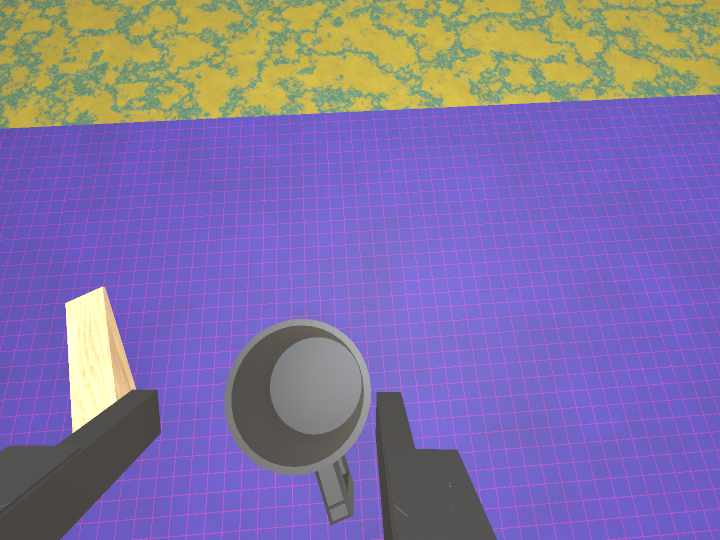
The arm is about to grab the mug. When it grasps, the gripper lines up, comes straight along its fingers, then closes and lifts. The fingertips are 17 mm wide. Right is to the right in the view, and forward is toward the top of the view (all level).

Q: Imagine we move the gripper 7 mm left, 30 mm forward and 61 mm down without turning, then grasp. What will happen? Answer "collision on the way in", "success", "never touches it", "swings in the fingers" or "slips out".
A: collision on the way in
